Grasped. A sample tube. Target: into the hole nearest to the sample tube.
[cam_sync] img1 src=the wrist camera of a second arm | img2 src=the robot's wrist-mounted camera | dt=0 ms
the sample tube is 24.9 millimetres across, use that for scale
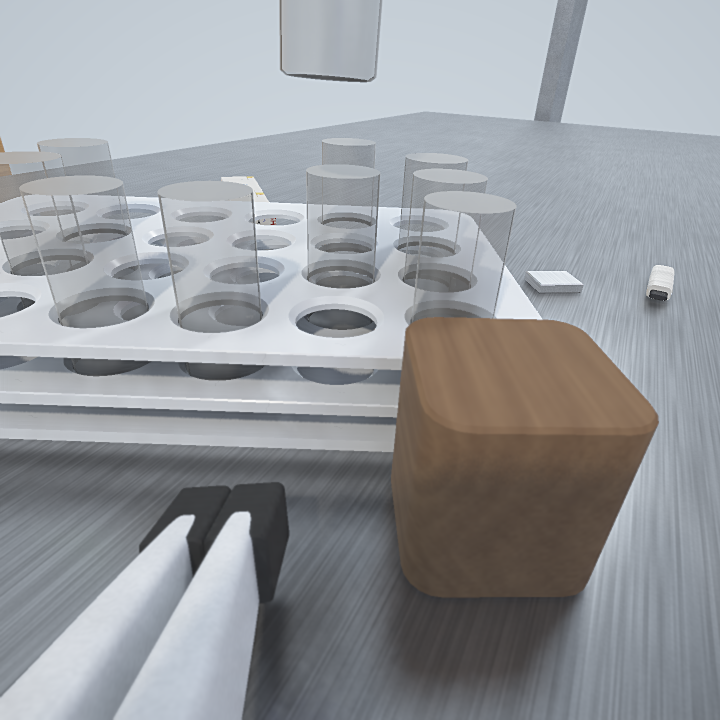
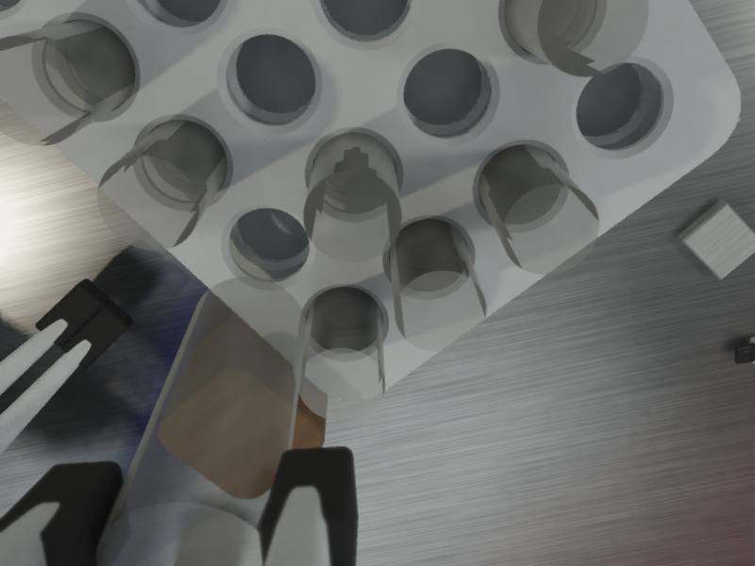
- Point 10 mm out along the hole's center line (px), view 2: [264, 261]
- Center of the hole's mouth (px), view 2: [268, 248]
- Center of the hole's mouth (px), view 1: [336, 315]
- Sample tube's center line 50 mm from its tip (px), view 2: [208, 487]
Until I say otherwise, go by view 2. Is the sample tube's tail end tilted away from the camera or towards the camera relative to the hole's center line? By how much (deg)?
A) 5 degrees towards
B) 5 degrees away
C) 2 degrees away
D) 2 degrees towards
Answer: C
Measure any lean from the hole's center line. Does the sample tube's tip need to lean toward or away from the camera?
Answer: It needs to lean away from the camera.
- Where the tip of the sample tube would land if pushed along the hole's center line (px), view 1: [327, 302]
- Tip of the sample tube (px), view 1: [328, 77]
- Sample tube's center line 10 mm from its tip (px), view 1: [329, 31]
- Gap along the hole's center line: 63.6 mm
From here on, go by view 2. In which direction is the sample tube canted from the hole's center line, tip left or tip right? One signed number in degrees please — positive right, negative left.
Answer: -1
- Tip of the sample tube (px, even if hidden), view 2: [250, 323]
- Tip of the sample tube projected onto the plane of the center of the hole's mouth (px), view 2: [281, 223]
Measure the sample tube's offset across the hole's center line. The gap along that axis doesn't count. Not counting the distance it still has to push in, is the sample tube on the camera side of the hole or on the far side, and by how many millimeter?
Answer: On the camera side, 9.5 mm.
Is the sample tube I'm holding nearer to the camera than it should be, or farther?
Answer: It's nearer than it should be.
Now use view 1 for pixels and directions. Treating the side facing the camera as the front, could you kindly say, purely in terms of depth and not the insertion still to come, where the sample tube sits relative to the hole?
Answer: Behind it
